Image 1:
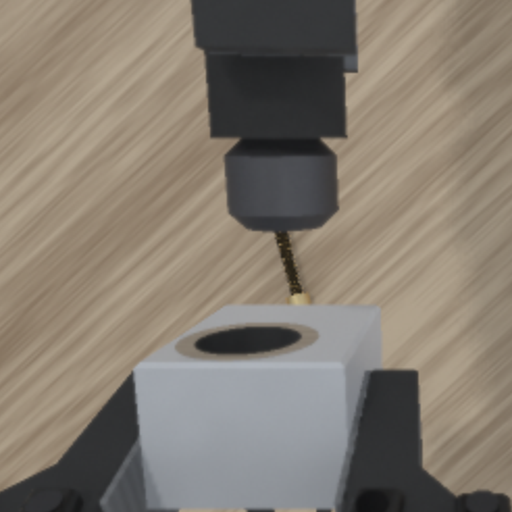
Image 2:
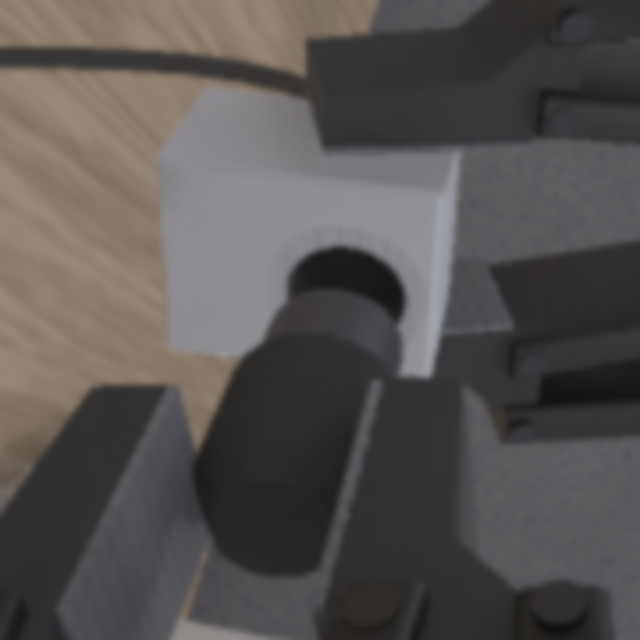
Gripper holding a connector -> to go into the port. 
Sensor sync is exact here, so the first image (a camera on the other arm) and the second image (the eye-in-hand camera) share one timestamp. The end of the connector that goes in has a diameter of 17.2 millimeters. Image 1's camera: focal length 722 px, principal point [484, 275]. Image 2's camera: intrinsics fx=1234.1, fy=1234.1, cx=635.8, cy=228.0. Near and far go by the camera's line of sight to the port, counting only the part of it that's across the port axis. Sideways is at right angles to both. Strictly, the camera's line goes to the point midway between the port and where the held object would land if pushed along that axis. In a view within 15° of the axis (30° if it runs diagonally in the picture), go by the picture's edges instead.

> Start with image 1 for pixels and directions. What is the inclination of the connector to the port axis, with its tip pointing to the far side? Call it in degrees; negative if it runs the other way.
0
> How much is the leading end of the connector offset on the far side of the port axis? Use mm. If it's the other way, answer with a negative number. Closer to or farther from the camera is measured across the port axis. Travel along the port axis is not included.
-4.8
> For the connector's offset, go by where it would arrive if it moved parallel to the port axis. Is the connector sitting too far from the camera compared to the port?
No
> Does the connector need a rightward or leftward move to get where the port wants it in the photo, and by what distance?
Leftward, 6.8 mm
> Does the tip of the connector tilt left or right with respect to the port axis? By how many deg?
0°
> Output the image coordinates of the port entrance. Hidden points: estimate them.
[248, 339]
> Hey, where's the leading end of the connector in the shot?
[285, 226]
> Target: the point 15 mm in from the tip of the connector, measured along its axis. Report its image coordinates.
[280, 131]
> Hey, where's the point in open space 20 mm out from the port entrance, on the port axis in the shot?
[241, 222]
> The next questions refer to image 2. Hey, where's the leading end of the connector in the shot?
[339, 334]
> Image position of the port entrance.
[346, 296]
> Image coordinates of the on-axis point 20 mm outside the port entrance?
[317, 382]
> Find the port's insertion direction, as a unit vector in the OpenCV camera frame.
[-0.01, -0.51, 0.86]
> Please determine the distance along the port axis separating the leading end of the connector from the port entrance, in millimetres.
19.6
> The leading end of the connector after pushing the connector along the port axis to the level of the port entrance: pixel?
[366, 252]
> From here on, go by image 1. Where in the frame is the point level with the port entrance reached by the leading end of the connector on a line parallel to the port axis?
[291, 344]
